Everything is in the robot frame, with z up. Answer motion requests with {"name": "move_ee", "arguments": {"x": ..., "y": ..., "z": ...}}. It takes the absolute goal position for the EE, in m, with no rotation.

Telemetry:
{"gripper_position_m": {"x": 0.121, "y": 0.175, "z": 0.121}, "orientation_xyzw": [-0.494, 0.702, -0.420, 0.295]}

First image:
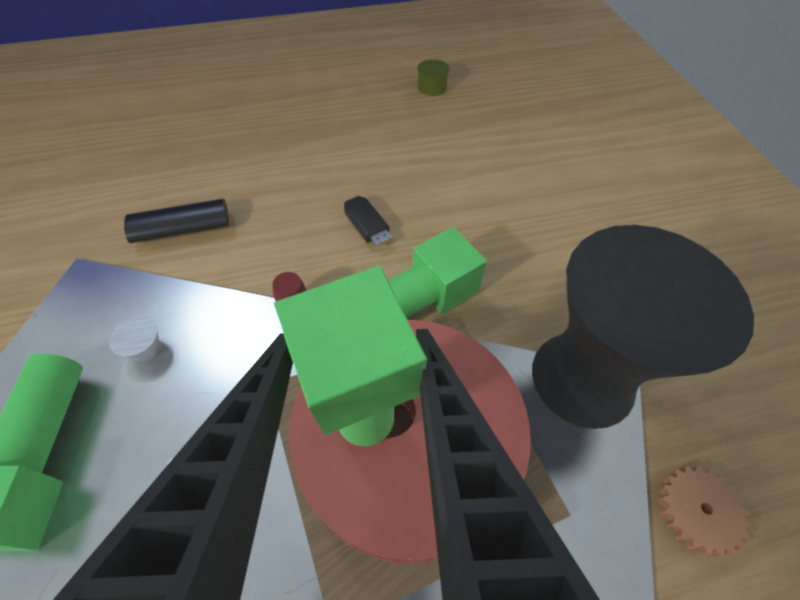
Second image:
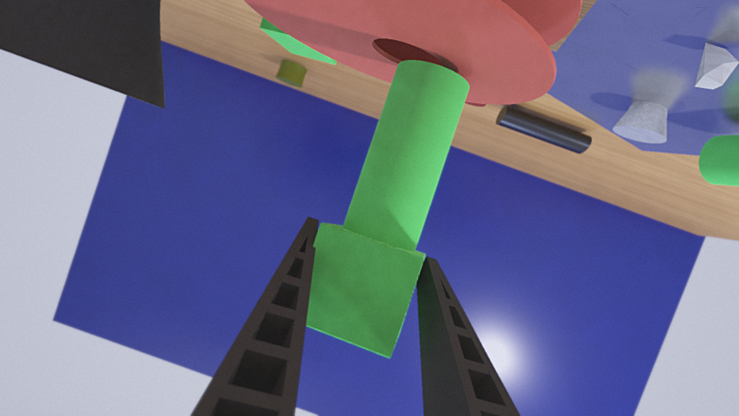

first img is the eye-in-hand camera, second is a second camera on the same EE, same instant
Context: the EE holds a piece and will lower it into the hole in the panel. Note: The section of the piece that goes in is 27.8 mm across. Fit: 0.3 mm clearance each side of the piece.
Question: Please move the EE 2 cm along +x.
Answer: {"name": "move_ee", "arguments": {"x": 0.141, "y": 0.175, "z": 0.121}}
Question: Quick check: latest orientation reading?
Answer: [-0.494, 0.702, -0.420, 0.295]
